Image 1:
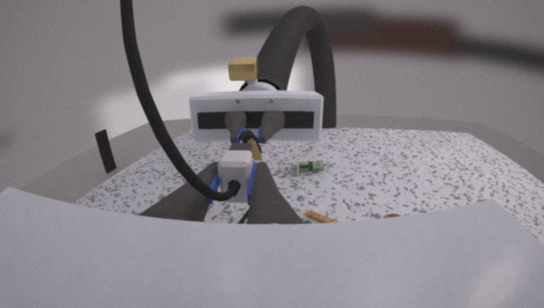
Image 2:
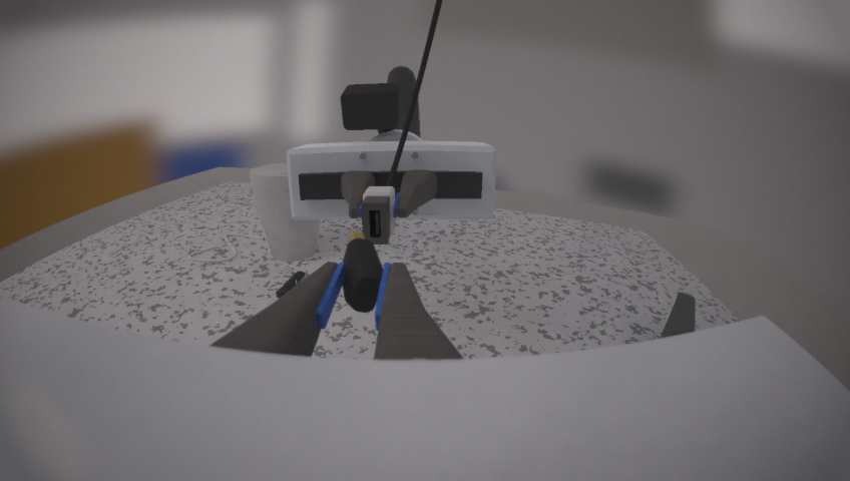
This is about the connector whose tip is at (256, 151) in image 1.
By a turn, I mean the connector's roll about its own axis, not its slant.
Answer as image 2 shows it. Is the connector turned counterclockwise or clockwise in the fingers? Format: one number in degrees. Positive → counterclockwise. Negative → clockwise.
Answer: -20
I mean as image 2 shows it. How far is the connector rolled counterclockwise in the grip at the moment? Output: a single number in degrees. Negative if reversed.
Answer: -20
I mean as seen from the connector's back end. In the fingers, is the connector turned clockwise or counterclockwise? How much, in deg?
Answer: Clockwise, 20 deg
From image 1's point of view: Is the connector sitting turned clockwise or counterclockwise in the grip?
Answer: Counterclockwise
